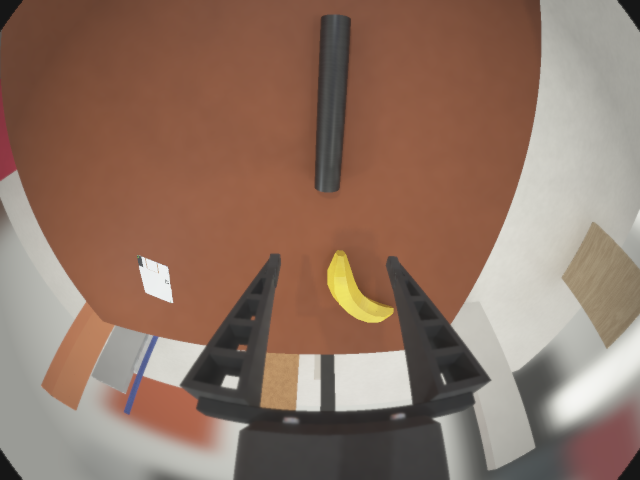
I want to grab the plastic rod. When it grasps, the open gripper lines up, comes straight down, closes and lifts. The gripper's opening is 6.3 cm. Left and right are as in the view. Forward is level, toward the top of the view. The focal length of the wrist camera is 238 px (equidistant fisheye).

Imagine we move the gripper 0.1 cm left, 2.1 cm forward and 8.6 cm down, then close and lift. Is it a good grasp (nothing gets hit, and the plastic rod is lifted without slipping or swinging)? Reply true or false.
true
